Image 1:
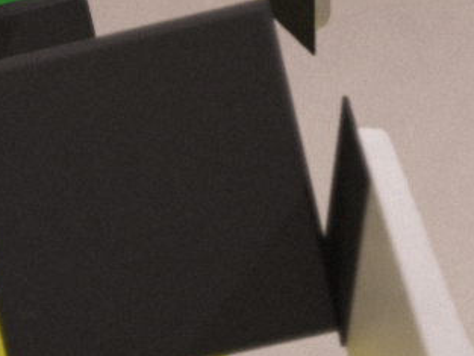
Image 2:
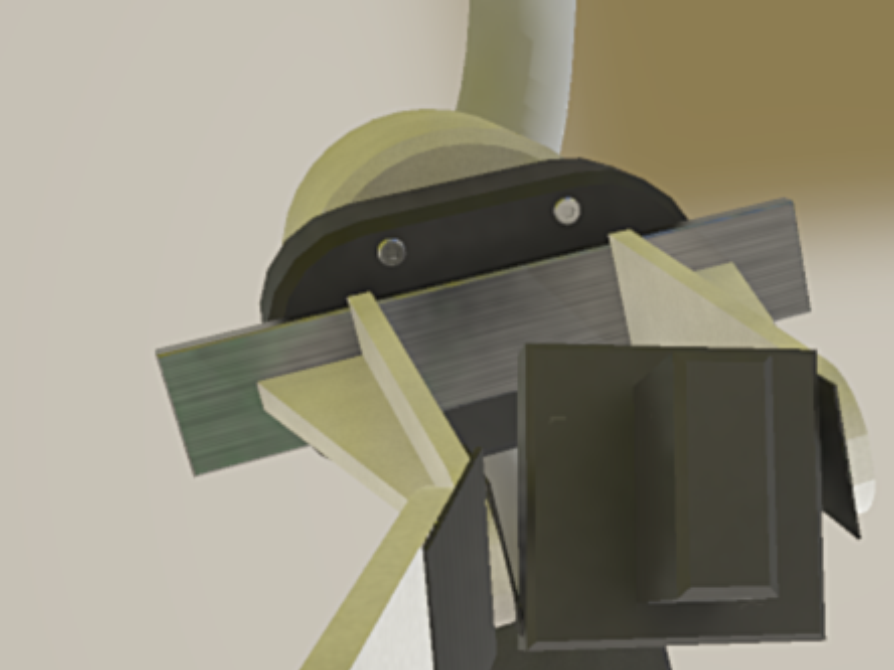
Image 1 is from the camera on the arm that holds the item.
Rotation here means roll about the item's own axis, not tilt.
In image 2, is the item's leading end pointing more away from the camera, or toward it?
toward
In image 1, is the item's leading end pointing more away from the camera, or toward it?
away
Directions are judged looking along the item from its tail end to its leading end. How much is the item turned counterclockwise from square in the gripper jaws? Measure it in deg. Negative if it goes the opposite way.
16
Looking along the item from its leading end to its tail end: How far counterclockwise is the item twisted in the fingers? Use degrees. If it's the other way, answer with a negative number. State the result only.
-16
